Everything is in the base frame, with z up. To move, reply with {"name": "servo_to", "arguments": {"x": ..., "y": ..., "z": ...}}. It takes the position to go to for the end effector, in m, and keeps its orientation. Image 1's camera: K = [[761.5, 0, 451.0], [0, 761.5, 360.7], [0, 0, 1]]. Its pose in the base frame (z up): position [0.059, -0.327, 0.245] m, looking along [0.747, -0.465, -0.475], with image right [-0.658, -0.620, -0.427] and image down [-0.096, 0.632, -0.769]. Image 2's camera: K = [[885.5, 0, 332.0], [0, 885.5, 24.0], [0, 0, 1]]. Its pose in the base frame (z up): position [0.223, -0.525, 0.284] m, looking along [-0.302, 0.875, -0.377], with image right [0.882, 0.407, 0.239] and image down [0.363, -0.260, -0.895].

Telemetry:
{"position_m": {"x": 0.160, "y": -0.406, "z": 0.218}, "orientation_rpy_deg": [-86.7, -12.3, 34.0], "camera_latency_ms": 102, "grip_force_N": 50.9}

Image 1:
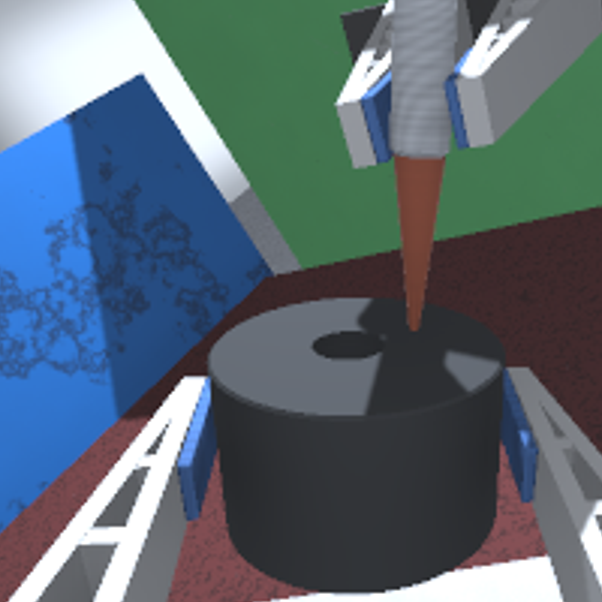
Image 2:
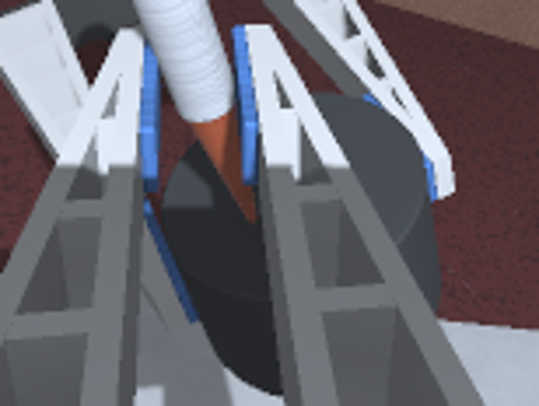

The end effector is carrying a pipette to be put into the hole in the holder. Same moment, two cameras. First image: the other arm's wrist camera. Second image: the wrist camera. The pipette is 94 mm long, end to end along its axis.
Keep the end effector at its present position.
{"name": "servo_to", "arguments": {"x": 0.160, "y": -0.406, "z": 0.218}}
